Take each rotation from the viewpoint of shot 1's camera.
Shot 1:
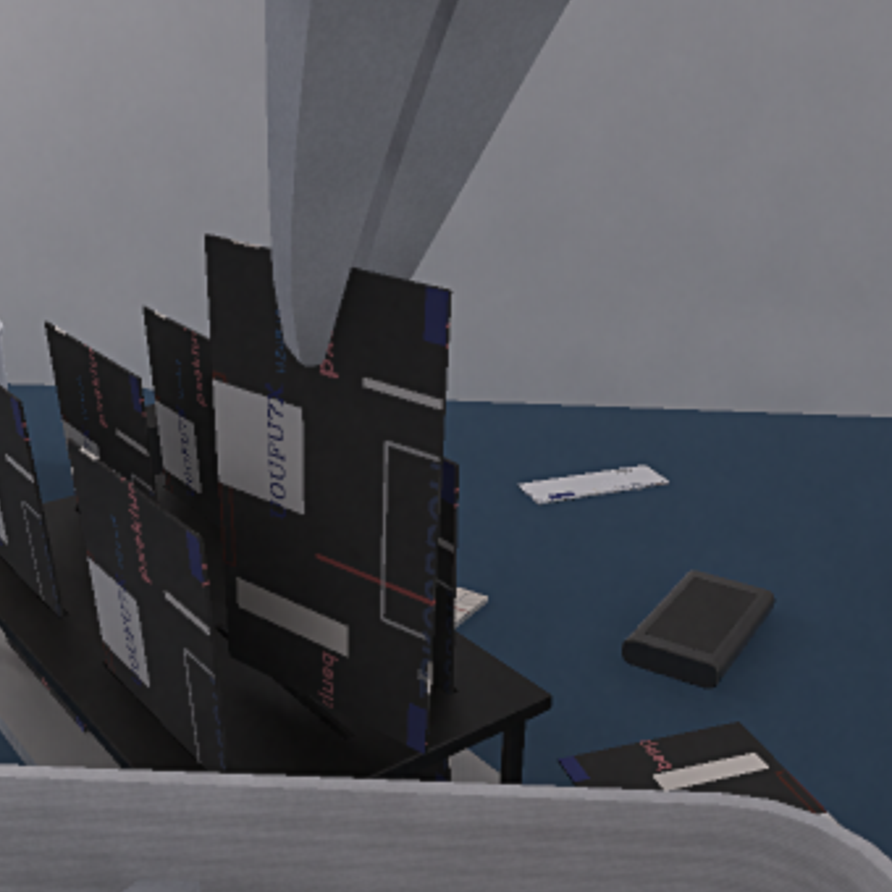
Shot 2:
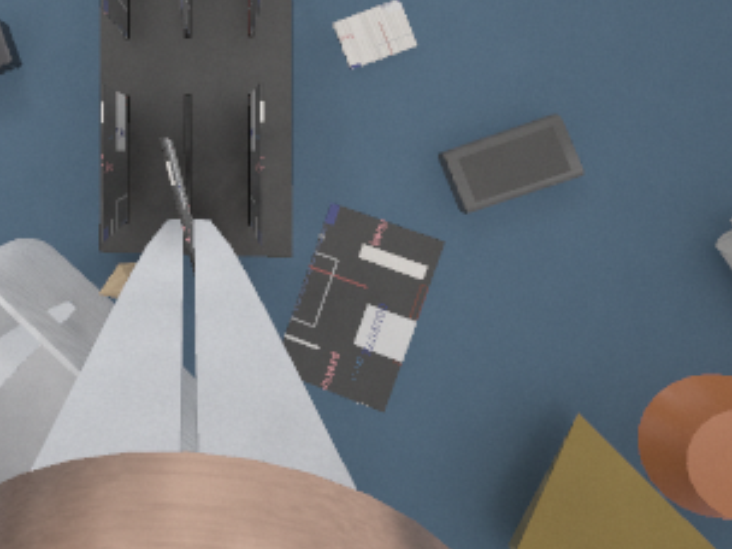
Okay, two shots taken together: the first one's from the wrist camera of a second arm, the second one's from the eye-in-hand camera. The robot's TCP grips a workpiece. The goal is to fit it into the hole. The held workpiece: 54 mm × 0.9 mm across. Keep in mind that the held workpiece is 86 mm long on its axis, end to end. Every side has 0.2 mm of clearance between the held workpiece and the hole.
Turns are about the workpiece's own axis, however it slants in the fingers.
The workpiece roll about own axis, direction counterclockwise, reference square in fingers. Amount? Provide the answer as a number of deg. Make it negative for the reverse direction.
14

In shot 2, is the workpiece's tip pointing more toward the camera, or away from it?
Away

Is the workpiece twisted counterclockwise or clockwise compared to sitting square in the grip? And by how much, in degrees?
Counterclockwise, 14 degrees
